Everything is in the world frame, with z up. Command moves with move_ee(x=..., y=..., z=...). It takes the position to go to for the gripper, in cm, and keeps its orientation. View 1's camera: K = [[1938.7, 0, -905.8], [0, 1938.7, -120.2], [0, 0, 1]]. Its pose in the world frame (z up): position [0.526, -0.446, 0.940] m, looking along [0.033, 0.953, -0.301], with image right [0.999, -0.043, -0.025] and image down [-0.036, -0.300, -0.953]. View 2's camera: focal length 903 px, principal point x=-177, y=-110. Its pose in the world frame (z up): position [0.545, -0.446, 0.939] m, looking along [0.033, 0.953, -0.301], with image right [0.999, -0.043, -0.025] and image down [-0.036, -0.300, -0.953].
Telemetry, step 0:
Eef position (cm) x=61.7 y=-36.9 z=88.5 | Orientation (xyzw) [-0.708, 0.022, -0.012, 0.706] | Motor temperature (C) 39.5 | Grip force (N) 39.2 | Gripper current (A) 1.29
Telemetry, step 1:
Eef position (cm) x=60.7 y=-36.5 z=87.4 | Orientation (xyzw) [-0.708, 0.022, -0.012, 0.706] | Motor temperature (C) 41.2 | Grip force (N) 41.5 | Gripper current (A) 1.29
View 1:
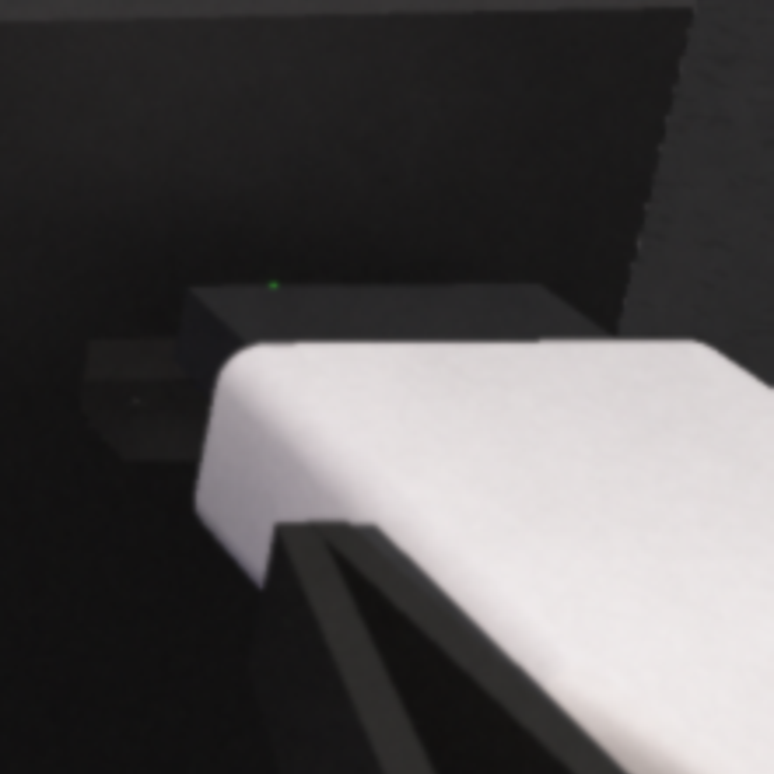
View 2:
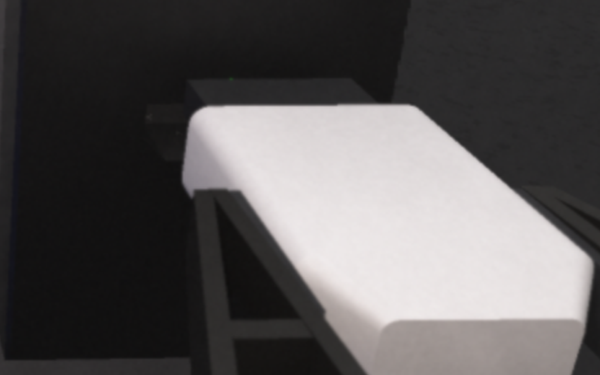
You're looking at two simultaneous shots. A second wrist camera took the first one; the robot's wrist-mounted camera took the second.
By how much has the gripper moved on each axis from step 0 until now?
x=-1.0 y=0.4 z=-1.1
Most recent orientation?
[-0.708, 0.022, -0.012, 0.706]
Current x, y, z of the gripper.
x=60.7 y=-36.5 z=87.4
